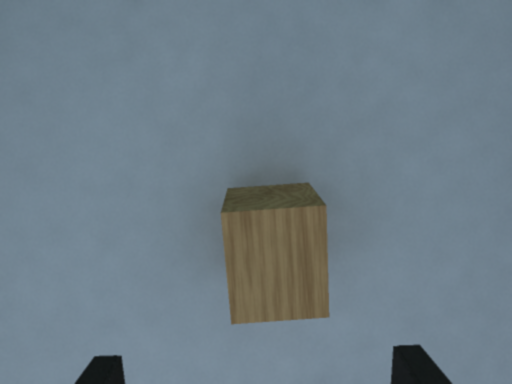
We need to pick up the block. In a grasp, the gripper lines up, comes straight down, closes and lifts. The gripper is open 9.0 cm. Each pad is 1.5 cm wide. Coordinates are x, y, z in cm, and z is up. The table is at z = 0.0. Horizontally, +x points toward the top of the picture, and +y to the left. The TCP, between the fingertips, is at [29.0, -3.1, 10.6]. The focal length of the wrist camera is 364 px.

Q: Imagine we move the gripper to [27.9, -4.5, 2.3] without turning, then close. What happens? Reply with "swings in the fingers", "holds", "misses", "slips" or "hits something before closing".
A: holds

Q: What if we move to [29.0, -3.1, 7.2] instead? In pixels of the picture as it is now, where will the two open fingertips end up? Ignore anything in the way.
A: [151, 316] and [361, 309]
